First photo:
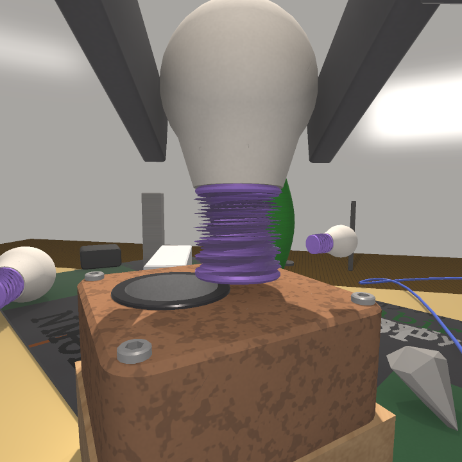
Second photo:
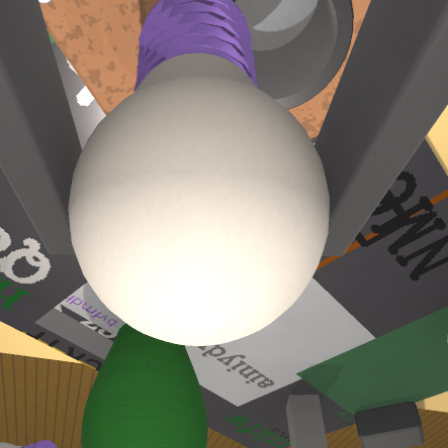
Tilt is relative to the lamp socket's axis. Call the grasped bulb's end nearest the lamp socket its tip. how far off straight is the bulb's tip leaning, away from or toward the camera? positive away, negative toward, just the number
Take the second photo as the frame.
-5°
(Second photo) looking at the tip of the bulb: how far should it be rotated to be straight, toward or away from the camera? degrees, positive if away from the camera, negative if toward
+5°
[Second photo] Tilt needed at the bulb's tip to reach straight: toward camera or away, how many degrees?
Away, 5°
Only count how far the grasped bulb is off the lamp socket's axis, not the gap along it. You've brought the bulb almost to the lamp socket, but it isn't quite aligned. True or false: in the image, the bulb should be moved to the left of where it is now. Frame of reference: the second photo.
False
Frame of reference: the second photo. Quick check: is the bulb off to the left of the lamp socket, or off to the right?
It's off to the left.
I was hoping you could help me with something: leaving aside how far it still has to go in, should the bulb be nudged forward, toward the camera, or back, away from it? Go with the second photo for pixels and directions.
back
